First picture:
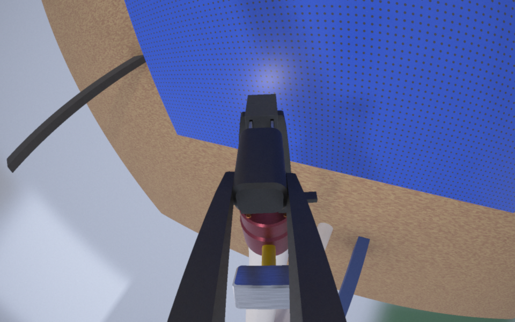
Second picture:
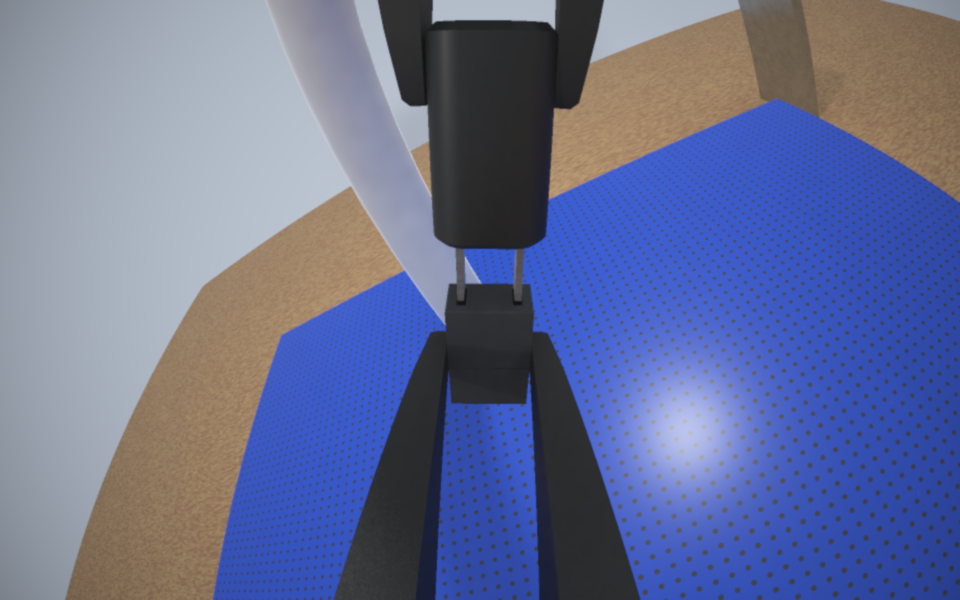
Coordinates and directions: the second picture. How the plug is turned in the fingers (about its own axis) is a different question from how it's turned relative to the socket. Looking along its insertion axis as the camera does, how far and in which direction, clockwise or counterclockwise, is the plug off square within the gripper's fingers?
It's 4° counterclockwise off square in the fingers.
